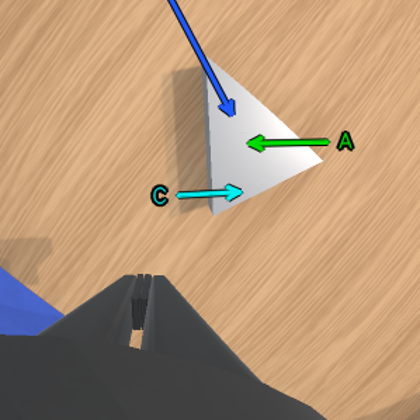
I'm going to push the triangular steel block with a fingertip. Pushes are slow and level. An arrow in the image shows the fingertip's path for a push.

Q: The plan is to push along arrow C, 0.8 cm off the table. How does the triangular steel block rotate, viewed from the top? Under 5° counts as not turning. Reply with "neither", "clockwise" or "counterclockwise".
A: counterclockwise
